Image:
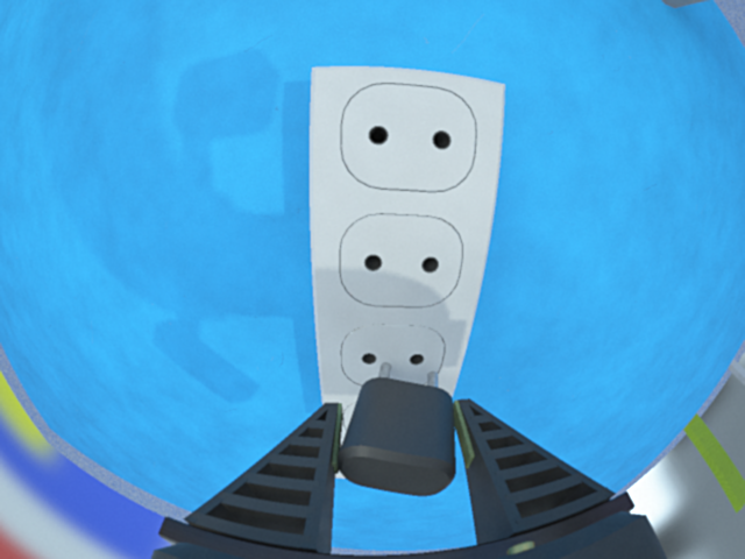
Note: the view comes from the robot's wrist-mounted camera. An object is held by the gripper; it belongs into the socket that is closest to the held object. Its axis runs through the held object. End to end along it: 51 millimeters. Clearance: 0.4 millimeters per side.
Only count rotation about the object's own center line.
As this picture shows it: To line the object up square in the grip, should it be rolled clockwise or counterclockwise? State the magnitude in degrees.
Counterclockwise, 8°
